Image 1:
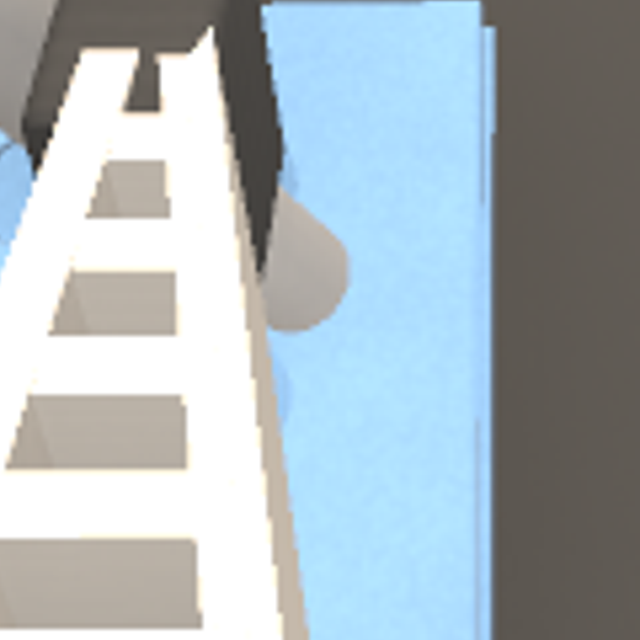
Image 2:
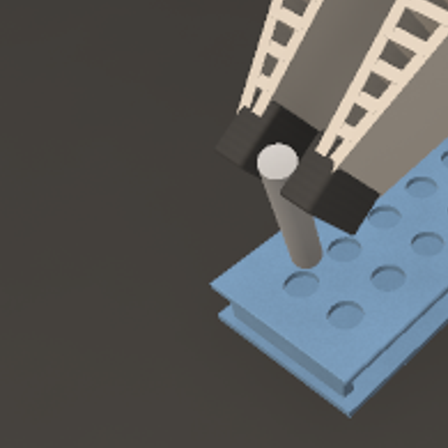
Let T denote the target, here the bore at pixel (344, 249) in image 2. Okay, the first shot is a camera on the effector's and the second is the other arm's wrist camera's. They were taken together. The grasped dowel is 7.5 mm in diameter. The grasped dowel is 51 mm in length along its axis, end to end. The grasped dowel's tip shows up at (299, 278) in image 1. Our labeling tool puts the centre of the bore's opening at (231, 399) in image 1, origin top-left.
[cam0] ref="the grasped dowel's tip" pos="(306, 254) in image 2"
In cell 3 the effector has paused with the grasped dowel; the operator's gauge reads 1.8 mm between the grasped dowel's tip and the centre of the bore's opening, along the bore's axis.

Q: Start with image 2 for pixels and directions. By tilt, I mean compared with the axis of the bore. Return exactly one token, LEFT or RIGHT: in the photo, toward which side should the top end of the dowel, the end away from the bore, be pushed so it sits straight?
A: RIGHT
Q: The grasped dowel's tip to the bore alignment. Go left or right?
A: right
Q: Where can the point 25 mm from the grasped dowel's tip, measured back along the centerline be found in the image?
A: (293, 213)
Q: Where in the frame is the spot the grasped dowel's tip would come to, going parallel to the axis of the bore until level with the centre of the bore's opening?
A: (307, 259)
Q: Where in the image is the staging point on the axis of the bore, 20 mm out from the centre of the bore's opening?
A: (338, 190)
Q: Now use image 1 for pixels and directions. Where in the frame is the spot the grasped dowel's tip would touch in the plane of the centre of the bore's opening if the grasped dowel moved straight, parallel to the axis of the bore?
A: (303, 279)
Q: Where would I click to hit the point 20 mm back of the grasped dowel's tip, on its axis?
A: (168, 173)
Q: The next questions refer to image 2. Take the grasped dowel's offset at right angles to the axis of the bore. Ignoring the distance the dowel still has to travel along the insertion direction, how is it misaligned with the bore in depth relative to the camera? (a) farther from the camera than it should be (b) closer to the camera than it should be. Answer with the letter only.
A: b
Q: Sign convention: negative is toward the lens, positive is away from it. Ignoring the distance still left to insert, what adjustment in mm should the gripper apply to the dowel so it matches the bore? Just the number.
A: 1
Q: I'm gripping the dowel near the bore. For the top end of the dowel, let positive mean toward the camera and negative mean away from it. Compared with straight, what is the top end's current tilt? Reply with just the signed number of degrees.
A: 22
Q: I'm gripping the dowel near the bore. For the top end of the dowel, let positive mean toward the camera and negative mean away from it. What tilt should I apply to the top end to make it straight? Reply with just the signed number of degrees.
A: -22
